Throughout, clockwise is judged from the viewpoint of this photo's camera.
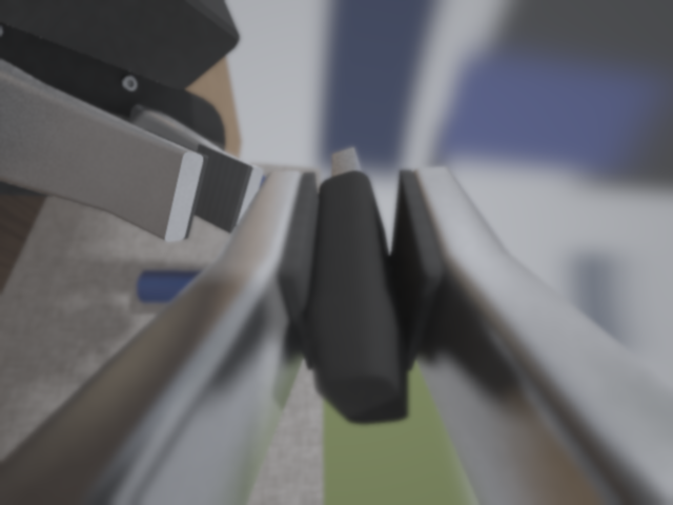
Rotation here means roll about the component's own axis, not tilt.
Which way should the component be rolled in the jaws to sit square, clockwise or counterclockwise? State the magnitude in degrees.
16° clockwise
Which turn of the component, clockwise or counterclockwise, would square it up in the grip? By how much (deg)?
16° clockwise
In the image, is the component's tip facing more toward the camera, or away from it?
Away
